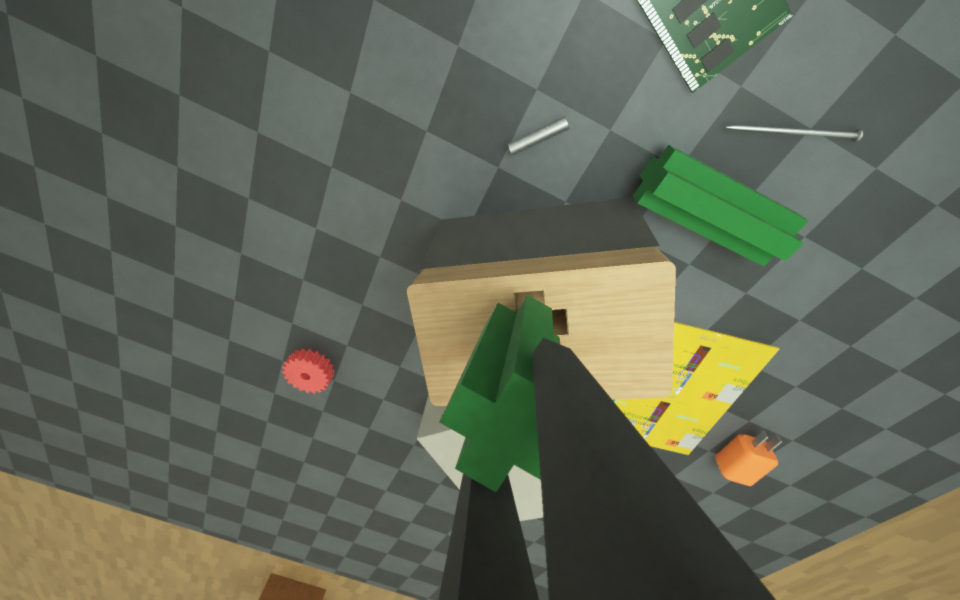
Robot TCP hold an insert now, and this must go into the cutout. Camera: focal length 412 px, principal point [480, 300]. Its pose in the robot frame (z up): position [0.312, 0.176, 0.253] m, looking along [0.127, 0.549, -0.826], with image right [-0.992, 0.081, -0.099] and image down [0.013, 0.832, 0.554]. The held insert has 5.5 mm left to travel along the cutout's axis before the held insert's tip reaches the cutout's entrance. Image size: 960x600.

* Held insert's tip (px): [522, 330]
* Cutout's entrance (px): [531, 324]
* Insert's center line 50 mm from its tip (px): [514, 374]
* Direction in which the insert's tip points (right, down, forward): [0.15, -0.23, 0.96]
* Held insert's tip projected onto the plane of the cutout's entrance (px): [522, 325]
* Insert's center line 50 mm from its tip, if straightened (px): [516, 393]
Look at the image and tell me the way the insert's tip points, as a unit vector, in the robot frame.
[-0.03, 0.35, -0.94]
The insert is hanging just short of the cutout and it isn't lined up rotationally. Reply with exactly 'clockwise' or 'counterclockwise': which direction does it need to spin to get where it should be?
counterclockwise
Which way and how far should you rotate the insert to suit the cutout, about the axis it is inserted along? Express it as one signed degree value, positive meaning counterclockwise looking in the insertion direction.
+35°
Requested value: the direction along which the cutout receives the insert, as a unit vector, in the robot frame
[-0.02, 0.21, -0.98]
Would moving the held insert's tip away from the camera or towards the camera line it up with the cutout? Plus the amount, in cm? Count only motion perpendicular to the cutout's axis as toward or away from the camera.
Towards, 0.08 cm
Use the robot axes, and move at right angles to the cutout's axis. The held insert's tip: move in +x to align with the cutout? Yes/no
No
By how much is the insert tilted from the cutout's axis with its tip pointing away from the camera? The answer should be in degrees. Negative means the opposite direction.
9
